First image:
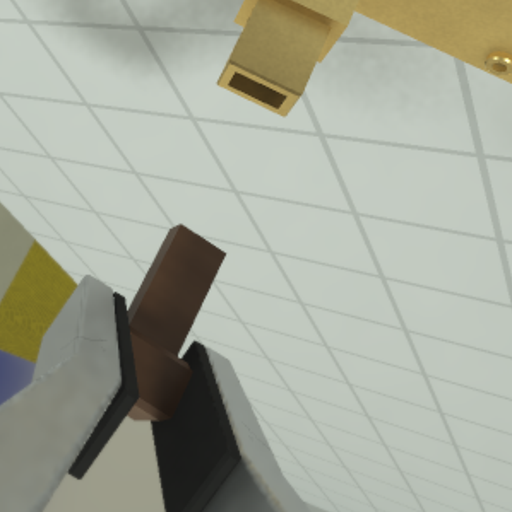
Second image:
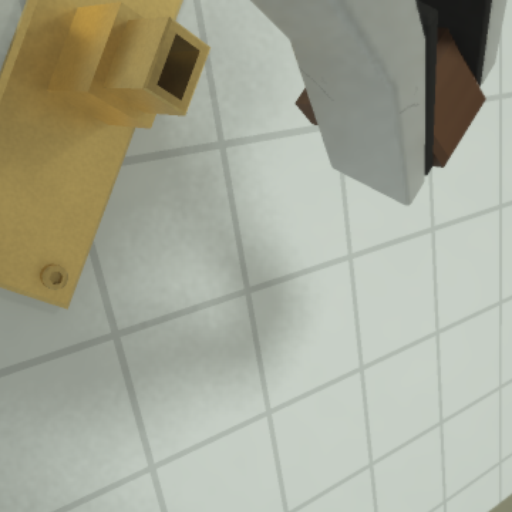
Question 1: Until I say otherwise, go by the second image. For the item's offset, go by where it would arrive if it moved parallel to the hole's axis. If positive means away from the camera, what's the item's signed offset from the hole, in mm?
+10 mm

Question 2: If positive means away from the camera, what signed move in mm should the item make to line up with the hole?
-10 mm

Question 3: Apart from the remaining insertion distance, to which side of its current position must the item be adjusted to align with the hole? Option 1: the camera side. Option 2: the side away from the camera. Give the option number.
1

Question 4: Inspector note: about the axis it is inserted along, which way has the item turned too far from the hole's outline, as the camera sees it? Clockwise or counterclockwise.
clockwise

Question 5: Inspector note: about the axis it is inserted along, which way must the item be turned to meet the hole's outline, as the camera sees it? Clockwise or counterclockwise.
counterclockwise

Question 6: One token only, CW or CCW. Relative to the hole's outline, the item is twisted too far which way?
CW

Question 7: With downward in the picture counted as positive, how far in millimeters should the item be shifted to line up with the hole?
-3 mm

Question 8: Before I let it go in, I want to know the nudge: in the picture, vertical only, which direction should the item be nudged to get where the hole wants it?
Up
